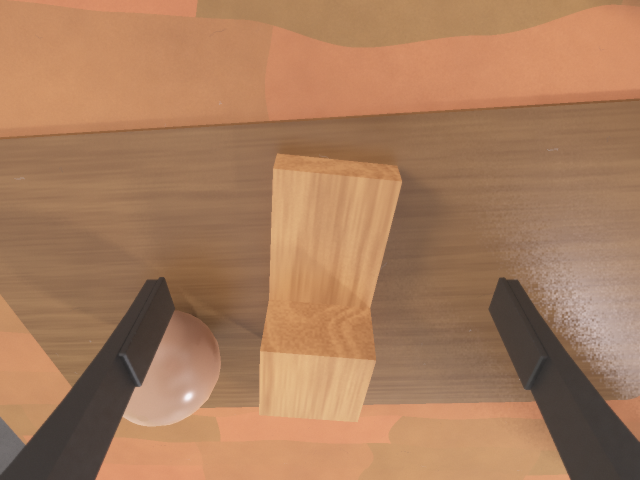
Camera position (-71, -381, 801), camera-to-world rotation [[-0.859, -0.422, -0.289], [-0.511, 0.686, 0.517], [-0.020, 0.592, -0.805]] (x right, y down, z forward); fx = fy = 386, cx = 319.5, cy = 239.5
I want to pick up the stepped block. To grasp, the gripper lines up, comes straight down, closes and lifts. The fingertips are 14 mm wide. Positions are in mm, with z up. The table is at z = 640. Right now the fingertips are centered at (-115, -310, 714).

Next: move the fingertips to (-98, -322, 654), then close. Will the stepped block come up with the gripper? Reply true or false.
false
